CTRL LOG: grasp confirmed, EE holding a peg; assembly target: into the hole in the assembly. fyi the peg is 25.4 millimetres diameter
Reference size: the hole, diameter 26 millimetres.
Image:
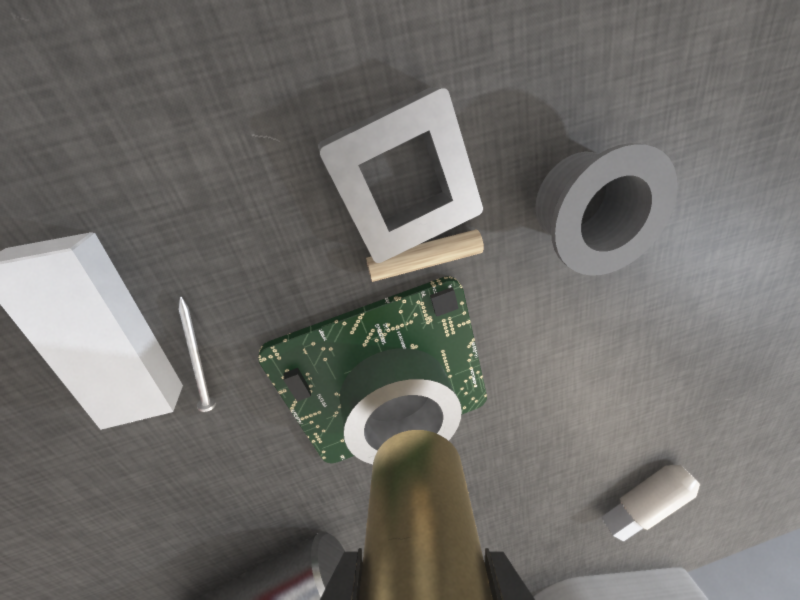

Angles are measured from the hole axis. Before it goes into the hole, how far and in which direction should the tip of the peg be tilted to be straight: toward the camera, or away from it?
18° toward the camera
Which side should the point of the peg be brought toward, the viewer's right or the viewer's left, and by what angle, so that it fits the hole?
The viewer's left, 9°
